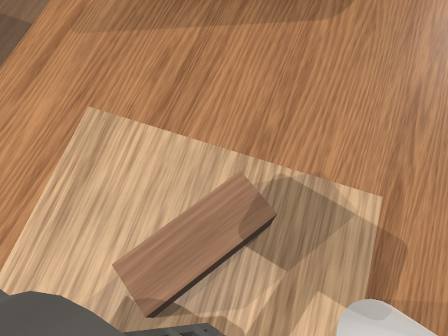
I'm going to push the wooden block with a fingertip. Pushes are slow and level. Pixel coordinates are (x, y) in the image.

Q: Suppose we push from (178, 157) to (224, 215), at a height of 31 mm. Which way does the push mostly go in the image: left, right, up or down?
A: down

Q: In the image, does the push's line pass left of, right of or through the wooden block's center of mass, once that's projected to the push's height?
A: Right of it

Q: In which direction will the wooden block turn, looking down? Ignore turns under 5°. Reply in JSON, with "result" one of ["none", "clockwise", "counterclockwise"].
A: {"result": "clockwise"}
